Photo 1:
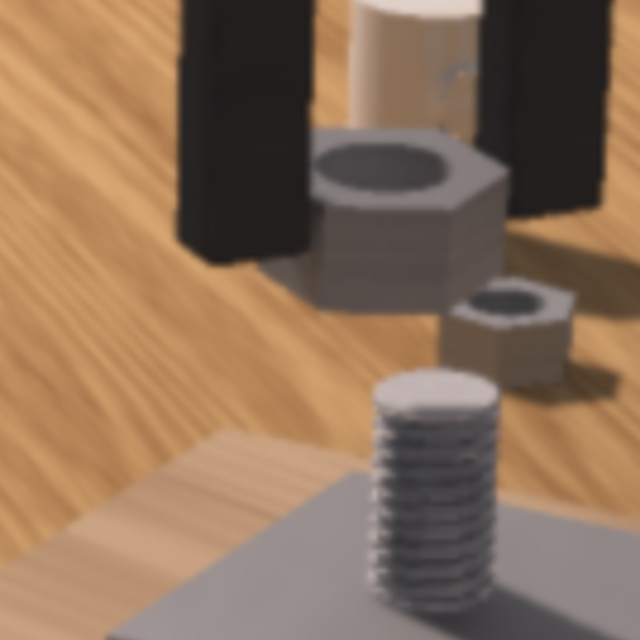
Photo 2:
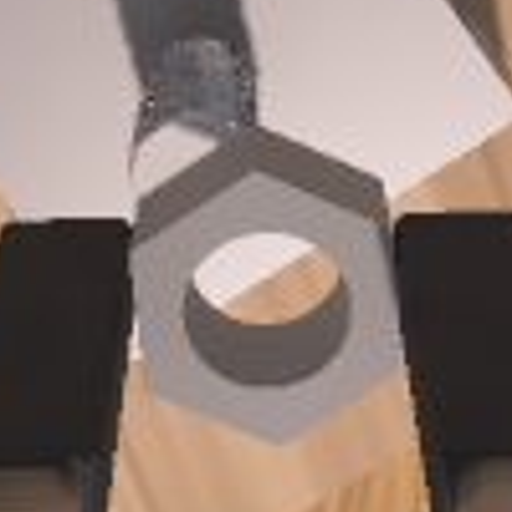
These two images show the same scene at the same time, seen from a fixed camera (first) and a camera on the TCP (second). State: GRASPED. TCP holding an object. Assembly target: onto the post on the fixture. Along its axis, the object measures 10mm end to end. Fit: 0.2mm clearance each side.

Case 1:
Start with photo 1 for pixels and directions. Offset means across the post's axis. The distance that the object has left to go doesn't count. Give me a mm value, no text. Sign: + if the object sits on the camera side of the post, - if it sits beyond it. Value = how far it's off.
1.9
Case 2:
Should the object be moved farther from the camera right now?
Yes
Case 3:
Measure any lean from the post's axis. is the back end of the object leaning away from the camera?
no
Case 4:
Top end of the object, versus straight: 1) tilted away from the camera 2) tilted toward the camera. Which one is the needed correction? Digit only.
1
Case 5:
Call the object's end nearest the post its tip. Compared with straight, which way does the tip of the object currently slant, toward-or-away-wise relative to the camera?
Away from the camera
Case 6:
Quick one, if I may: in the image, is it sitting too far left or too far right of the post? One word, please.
left
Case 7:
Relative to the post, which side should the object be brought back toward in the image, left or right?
Right
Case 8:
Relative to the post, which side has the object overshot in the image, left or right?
Left
